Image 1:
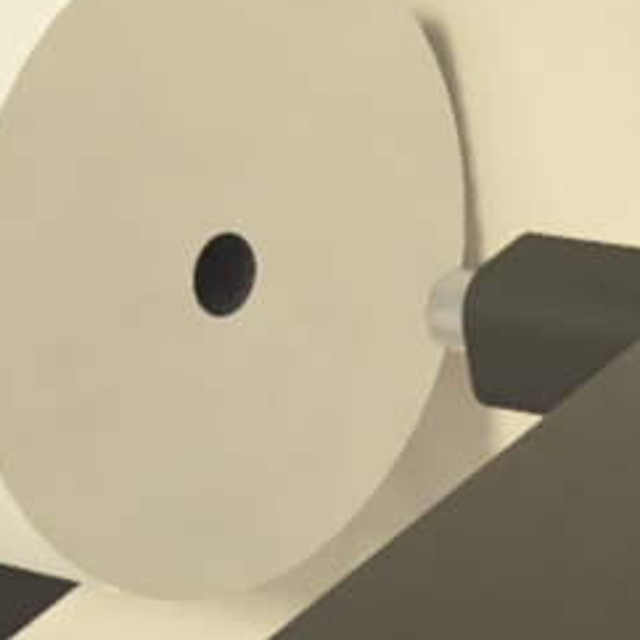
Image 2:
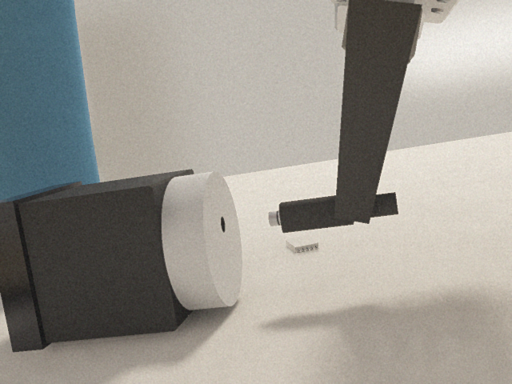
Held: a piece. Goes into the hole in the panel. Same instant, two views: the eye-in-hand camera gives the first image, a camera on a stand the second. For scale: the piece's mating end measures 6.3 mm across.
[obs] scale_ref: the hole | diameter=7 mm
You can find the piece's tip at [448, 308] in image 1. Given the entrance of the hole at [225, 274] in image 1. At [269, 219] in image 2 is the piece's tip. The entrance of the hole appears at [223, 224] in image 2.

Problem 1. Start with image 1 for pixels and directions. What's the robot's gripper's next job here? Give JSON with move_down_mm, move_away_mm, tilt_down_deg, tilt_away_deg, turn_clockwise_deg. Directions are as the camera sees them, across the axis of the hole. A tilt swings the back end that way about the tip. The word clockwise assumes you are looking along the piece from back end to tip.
{"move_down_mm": 0.1, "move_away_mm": -0.2, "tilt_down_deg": 0, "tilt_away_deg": 0, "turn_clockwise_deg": 0}
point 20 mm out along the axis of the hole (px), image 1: [439, 308]
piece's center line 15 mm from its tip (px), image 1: [625, 335]
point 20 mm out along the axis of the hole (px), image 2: [268, 218]
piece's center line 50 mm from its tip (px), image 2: [389, 204]
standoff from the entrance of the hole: 20.6 mm
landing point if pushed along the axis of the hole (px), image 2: [223, 225]
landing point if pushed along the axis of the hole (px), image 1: [227, 273]
